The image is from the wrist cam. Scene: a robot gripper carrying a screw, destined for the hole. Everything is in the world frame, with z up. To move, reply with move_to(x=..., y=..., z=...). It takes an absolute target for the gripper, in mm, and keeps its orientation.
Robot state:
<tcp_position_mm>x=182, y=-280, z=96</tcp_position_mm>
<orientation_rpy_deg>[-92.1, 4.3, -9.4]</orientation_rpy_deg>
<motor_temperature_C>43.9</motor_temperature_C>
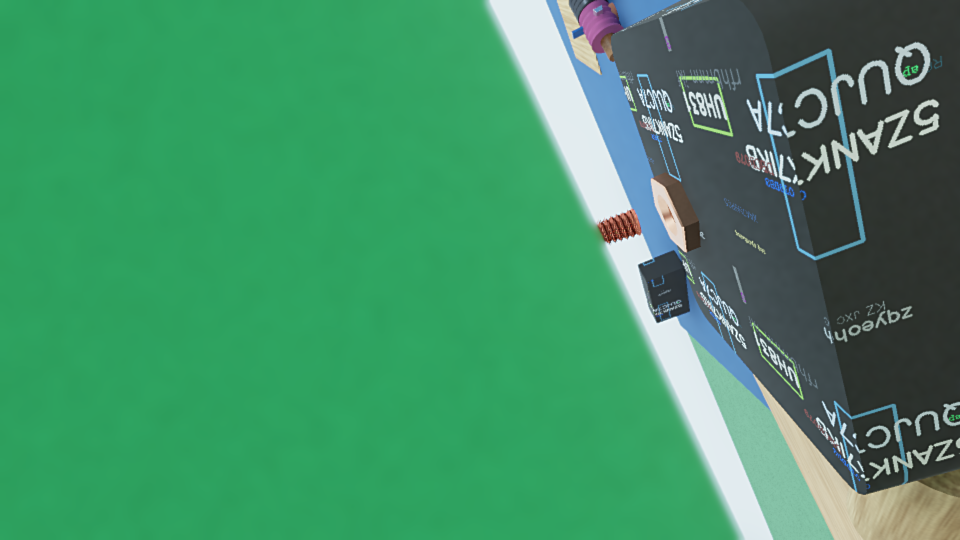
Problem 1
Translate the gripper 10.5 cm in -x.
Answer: move_to(x=77, y=-280, z=96)
